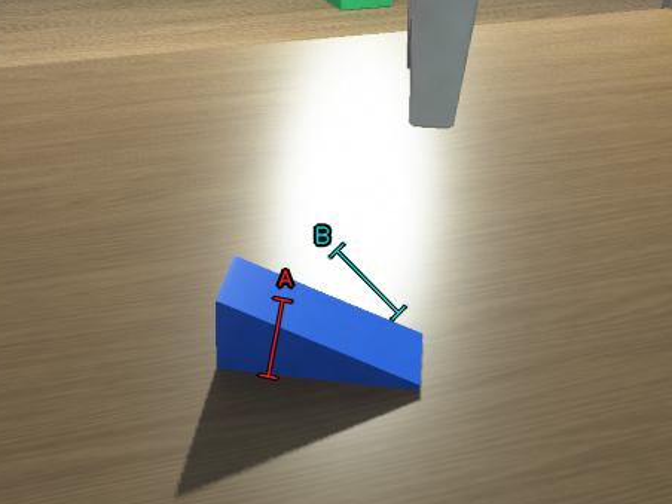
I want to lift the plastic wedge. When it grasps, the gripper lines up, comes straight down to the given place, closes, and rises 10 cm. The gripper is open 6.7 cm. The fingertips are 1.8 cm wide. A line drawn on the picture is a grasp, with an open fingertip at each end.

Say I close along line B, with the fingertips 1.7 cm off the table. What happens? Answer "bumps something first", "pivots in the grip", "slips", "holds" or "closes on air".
closes on air
